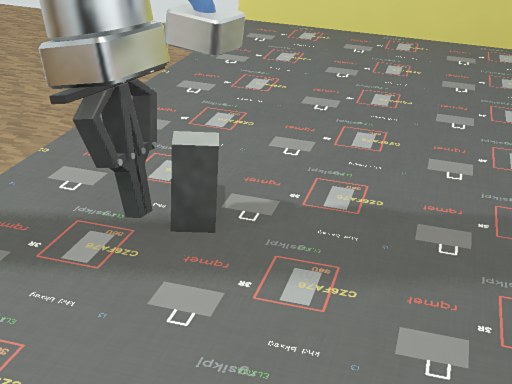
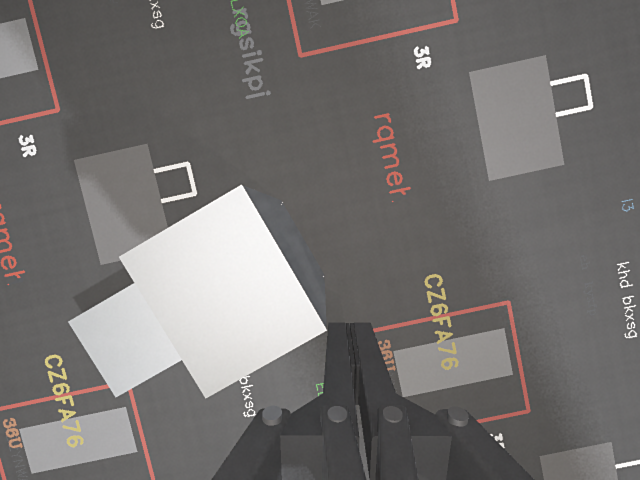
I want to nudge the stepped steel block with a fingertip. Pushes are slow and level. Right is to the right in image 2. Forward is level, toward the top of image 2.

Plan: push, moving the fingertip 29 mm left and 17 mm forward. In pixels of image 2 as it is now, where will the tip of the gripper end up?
(269, 295)

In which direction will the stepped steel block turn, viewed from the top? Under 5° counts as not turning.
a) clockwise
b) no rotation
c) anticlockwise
b
